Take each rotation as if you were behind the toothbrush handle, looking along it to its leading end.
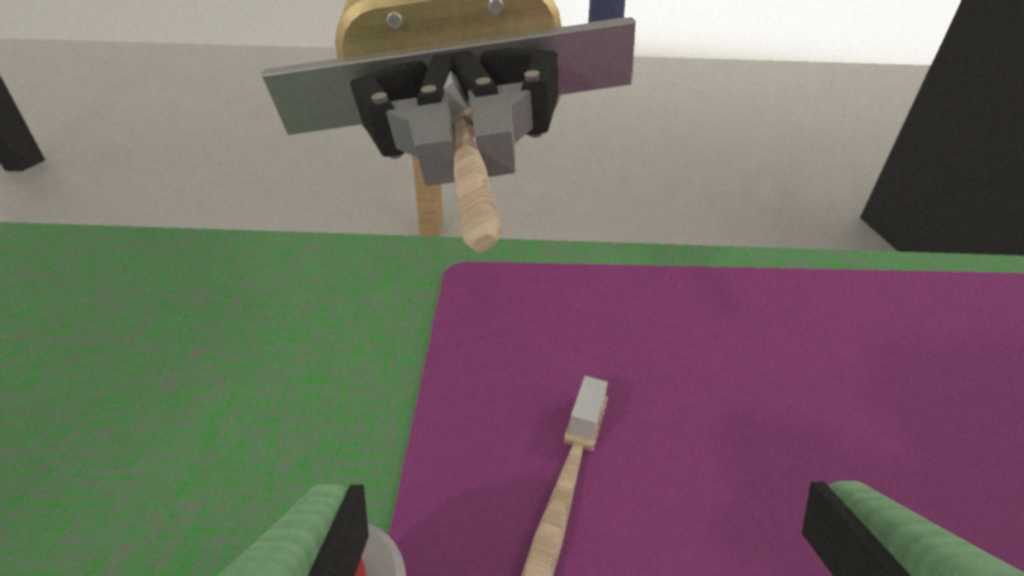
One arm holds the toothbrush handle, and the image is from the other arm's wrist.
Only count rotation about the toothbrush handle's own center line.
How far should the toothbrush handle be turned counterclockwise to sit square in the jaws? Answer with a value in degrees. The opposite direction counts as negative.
22.1
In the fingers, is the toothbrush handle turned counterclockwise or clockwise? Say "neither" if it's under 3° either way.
Clockwise
